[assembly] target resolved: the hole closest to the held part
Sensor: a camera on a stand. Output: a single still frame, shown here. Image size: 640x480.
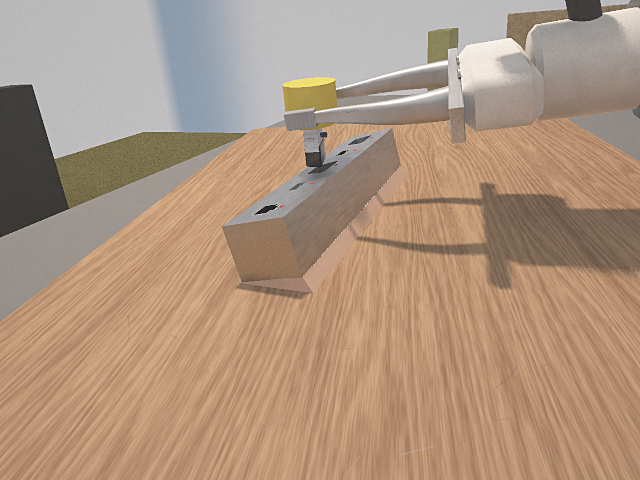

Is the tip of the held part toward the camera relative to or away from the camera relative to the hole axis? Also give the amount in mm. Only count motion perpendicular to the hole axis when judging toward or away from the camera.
Unclear from this view: somewhere between 1.0 mm toward and 13.0 mm away. I'd look again from closer, or from another side.
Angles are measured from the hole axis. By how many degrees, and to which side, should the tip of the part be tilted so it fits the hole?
11° to the right
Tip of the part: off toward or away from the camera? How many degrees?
Away, 6°
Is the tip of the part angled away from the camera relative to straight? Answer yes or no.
yes
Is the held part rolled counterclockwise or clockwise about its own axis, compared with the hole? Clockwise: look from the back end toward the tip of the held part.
Counterclockwise
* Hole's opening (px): (322, 167)
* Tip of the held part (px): (315, 162)
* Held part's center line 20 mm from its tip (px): (313, 129)
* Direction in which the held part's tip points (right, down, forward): [0.08, 0.91, 0.41]
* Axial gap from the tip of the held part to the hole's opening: 3.1 mm
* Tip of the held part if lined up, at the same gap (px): (320, 162)
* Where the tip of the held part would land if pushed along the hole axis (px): (317, 167)
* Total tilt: 12°
